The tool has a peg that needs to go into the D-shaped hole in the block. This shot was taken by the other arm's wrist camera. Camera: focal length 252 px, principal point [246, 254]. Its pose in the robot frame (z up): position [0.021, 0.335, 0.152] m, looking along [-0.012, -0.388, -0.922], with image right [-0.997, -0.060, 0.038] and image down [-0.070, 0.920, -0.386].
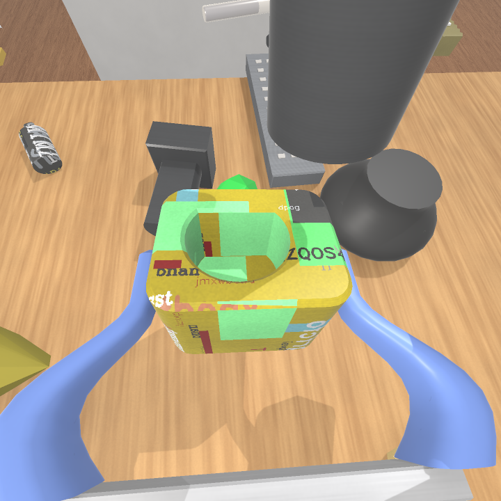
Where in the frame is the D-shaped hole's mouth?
[238, 233]
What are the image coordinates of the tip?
[328, 123]
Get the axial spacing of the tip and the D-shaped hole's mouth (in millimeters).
27.7
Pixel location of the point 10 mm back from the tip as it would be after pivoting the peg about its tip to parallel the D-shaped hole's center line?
[345, 68]
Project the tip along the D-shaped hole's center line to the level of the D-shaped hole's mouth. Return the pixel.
[299, 215]
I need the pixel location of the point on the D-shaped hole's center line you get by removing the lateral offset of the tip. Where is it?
[241, 139]
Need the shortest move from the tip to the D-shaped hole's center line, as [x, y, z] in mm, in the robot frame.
[18.1, 8.8, 2.1]
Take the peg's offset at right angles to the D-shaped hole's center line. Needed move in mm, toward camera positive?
11.5 mm
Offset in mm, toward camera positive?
-11.5 mm
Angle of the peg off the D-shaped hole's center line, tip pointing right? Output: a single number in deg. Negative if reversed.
4.5
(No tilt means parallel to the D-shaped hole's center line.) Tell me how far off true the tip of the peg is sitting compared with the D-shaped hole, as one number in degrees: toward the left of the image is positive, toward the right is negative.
-4.5°
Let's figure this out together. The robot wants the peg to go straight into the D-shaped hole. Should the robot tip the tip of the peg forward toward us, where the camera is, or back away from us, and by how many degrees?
Forward toward us, 6.0 degrees.
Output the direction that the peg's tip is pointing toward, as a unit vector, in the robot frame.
[-0.09, 0.14, -0.99]
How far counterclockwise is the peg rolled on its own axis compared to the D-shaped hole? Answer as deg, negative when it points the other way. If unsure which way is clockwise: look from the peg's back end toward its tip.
-13.8
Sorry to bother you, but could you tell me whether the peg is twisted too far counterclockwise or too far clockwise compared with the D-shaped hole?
Clockwise
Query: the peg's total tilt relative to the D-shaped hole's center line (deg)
7.5
